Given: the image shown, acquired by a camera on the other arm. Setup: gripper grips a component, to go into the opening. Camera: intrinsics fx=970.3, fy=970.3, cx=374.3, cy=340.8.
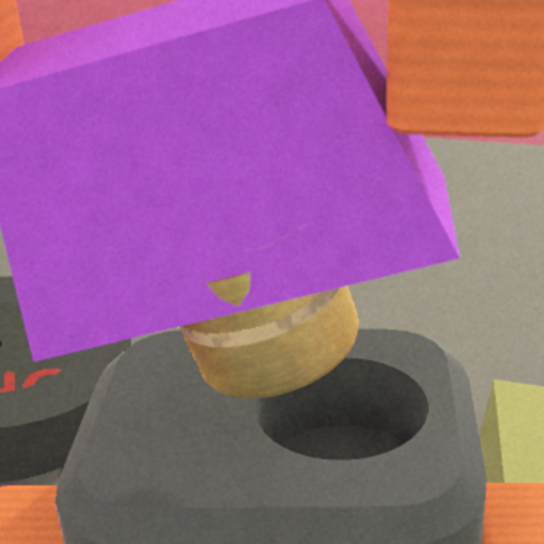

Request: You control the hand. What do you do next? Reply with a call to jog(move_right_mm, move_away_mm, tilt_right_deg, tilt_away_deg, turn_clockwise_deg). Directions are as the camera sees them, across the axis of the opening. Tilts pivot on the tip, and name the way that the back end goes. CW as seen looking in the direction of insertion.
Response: jog(5.4, 3.1, 16, 1, 0)
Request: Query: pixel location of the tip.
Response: (281, 347)
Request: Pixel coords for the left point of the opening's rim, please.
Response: (255, 408)
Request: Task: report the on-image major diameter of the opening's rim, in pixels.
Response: 173
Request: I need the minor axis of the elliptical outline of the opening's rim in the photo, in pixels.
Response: 102
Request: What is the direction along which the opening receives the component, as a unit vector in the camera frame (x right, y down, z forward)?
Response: [-0.01, 0.85, 0.53]
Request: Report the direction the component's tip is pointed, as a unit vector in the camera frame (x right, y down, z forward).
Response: [0.26, 0.80, 0.55]
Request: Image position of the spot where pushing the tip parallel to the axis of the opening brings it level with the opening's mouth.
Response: (285, 426)
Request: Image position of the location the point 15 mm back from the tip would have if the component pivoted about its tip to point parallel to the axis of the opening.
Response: (273, 189)
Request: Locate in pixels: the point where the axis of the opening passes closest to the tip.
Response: (341, 327)
